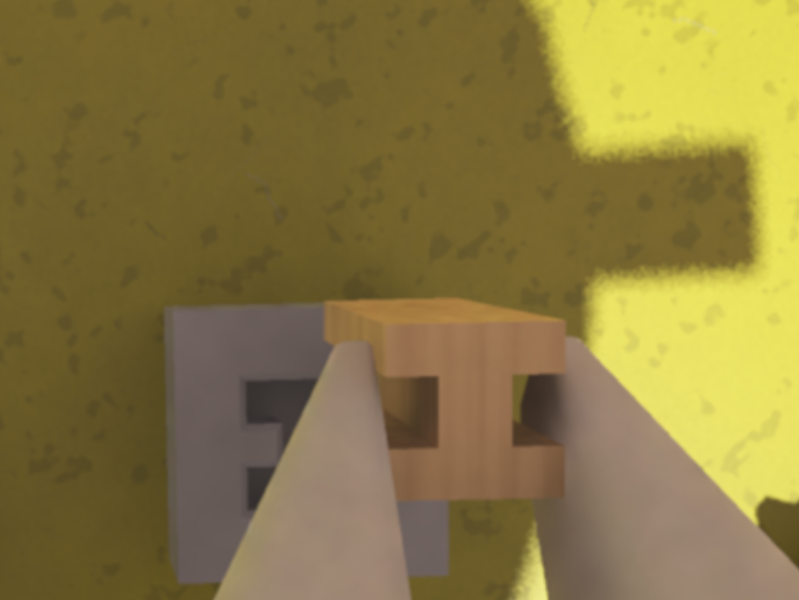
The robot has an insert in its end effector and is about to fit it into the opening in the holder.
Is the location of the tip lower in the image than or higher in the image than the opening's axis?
Higher

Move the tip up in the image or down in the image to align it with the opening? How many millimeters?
8.2 mm down

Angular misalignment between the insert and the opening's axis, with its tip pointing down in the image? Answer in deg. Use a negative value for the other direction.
-1

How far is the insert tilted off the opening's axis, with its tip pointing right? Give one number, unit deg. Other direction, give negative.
3

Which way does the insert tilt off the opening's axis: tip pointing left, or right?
Right

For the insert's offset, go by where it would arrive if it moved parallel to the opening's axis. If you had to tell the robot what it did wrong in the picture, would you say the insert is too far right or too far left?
I'd say it's too far right.

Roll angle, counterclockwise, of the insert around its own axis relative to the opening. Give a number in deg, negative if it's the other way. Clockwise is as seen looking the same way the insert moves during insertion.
0

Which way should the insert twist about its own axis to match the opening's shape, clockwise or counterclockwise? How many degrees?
0 deg

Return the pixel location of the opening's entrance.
(312, 444)

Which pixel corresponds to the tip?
(390, 365)

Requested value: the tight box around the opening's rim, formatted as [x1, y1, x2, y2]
[246, 378, 377, 511]

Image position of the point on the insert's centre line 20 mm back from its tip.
(427, 385)

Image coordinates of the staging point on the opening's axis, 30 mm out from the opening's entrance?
(371, 488)

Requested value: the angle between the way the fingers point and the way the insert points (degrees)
46

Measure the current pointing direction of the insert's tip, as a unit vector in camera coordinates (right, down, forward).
[0.02, -0.12, 0.99]

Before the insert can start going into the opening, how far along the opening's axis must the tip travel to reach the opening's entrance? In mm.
Hard to tell when looking along the axis: about 0 to 14 mm. A look from the side would settle it.

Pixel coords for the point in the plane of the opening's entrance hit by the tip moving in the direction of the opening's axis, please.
(372, 359)

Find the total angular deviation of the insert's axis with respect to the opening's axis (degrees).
3
